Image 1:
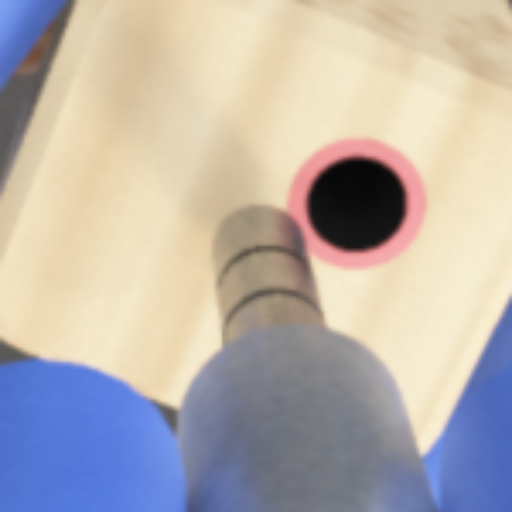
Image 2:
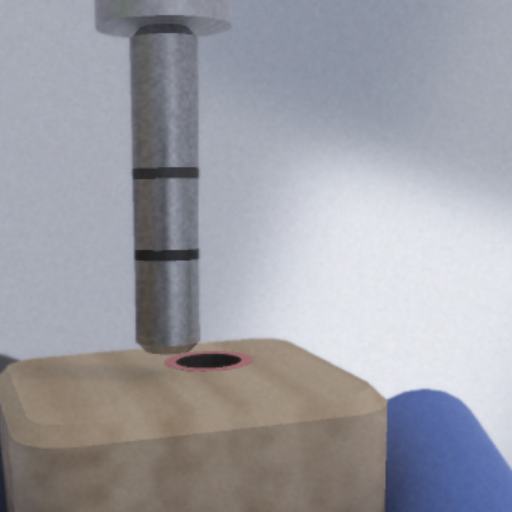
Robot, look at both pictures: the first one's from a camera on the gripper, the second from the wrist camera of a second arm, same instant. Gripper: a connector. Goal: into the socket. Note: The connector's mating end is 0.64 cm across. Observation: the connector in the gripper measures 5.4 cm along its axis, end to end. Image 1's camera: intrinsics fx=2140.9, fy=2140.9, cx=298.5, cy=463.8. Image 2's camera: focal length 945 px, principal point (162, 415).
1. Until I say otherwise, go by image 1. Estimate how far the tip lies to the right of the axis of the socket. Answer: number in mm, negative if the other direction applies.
-6.8
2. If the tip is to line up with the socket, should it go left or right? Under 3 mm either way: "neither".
Right
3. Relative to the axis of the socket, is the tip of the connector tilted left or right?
Left
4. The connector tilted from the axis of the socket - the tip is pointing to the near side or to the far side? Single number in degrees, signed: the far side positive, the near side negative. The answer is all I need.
1
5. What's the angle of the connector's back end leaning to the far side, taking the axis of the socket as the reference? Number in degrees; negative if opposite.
-1
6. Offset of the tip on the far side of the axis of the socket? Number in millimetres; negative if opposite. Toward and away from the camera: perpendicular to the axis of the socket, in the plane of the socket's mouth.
1.4
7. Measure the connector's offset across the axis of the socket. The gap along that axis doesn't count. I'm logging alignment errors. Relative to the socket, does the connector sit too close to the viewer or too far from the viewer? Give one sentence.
It sits too far from the viewer.
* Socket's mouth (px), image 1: (357, 204)
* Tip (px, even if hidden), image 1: (258, 245)
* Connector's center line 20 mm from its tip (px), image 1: (279, 360)
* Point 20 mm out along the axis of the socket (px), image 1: (373, 322)
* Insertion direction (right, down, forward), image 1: [-0.02, -0.46, 0.89]
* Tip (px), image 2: (168, 350)
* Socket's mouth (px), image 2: (208, 361)
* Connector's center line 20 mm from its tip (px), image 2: (165, 141)
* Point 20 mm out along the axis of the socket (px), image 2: (203, 164)
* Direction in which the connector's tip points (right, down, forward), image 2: [0.01, 0.97, 0.22]
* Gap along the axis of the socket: 2.5 mm
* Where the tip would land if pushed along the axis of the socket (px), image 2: (169, 375)
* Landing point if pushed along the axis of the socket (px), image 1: (258, 231)
